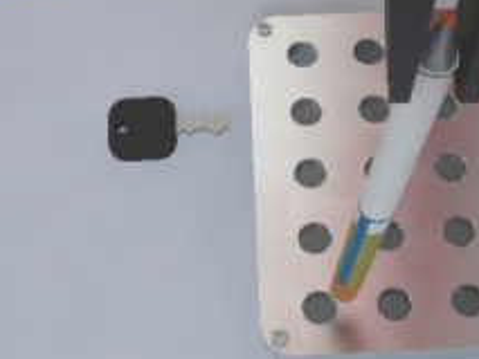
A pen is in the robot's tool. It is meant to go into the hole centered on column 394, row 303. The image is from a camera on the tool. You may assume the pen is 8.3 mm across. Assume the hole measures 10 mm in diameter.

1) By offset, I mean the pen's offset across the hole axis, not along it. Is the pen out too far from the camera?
No

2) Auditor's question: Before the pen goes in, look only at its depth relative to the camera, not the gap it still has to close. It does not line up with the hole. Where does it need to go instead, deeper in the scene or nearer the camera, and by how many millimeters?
Deeper in the scene, 5.2 mm

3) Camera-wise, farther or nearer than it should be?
Nearer

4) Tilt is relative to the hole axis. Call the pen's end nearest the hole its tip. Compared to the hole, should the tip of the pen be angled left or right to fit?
Right.

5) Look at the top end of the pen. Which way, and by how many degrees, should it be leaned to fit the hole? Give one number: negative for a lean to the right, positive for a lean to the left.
+4°

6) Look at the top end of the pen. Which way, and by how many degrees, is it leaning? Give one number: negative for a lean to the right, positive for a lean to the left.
-4°

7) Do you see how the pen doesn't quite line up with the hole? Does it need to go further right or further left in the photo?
It needs to go further right.

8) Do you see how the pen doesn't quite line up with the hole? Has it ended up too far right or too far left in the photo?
It's ended up too far left.
